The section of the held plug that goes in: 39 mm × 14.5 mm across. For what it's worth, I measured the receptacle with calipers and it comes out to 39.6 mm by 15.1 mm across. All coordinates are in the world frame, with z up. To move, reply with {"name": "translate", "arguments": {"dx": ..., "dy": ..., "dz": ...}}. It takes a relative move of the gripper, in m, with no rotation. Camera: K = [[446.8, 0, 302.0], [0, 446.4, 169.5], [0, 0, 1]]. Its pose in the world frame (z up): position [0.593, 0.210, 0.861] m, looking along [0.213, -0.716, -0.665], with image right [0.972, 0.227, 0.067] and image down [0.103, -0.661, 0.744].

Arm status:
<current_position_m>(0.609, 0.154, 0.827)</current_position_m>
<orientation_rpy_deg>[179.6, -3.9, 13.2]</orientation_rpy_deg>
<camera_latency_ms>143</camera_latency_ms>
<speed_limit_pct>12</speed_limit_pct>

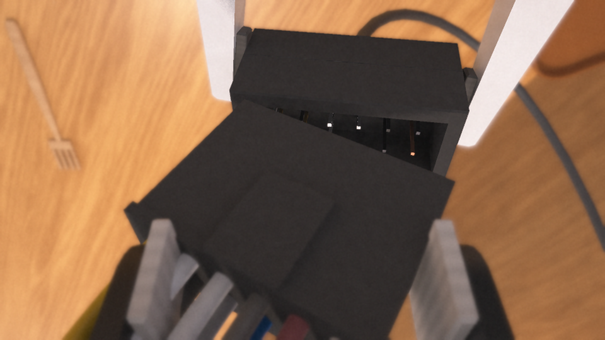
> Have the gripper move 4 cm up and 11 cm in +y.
{"name": "translate", "arguments": {"dx": 0.000, "dy": 0.110, "dz": 0.040}}
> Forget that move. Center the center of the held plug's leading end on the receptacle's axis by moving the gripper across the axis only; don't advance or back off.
{"name": "translate", "arguments": {"dx": 0.002, "dy": -0.006, "dz": 0.000}}
